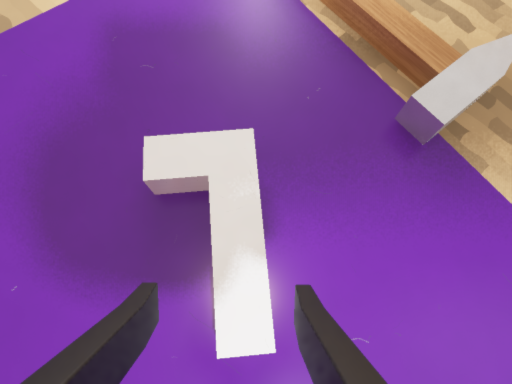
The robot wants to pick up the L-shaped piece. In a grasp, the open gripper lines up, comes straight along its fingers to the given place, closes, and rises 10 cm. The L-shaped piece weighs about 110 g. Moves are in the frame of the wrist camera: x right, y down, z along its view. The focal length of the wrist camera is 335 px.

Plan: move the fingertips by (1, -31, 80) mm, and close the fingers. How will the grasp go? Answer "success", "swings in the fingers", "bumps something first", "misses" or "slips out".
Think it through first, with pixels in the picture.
Open fingertips: (197, 208) and (280, 209)
Their height above the table: 14 mm
Way in: clear.
The fingers overlap it by 18 mm from their tips.
Width at the pads: 30 mm
Once gripped, the pads press on it head-on.
Weight: about 110 g
Center of mass: (223, 217)
The pads can hold that.
Answer: success
